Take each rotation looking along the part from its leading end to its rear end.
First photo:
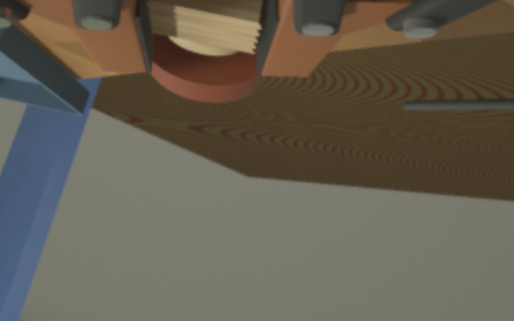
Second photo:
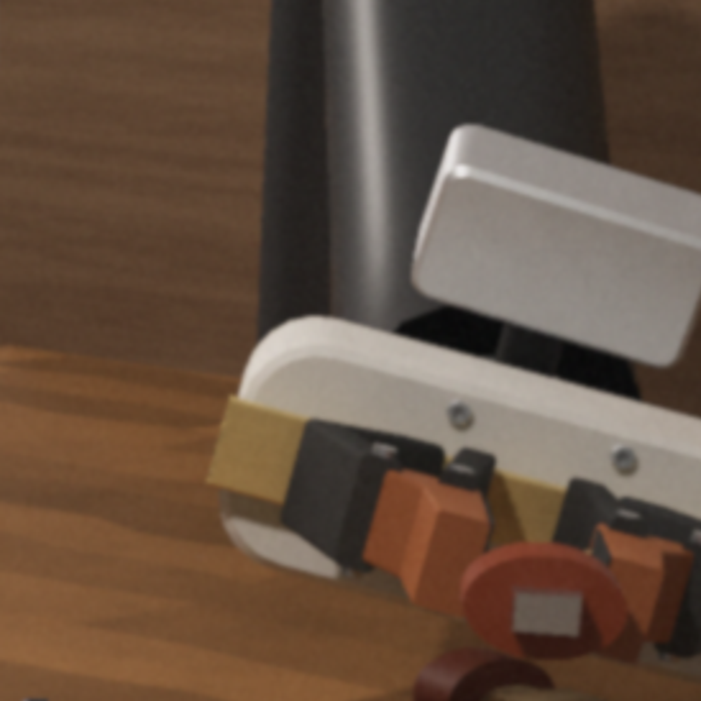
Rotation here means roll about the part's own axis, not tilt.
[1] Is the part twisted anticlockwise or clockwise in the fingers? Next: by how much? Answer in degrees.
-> 11° anticlockwise

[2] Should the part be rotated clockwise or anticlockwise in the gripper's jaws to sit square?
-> Clockwise
